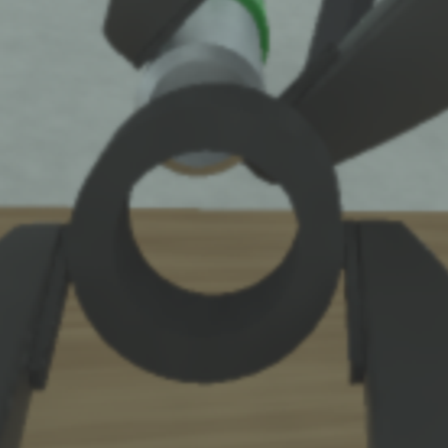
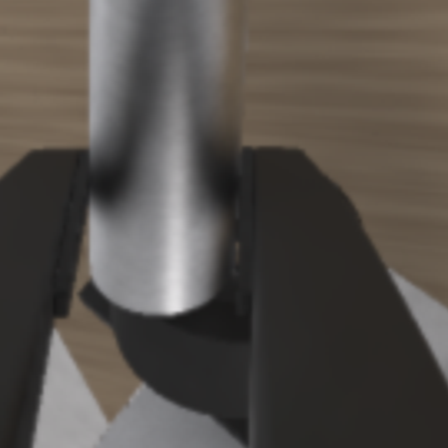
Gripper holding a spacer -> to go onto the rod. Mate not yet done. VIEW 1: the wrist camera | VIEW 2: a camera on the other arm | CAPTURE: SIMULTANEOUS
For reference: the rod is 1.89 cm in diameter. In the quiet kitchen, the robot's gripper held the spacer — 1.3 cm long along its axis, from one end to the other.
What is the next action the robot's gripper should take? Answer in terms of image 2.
Tilt the spacer's tail end 3.3° nearer to the camera, pivoting on its leading end. Move the spacer 10 mm to the left and 8 mm nearer to the camera. Then push it straight on.

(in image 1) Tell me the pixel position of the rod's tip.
[200, 113]

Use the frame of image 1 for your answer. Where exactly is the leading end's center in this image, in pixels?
[215, 208]

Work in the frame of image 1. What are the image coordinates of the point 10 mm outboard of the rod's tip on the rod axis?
[198, 131]

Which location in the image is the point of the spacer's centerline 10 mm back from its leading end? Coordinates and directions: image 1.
[209, 234]

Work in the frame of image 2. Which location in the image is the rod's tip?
[163, 268]

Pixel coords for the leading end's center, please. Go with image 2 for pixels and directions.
[242, 233]

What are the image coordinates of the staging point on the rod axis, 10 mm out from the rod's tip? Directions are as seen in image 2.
[162, 328]

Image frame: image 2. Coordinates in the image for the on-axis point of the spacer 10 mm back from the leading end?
[237, 287]

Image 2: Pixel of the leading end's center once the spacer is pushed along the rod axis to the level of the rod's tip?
[242, 225]

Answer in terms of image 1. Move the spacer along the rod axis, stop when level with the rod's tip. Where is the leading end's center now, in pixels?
[215, 205]

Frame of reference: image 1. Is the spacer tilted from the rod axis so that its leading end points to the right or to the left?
Right

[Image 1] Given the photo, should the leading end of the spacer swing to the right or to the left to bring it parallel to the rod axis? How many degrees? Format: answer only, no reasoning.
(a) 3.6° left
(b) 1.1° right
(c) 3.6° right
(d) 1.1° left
a
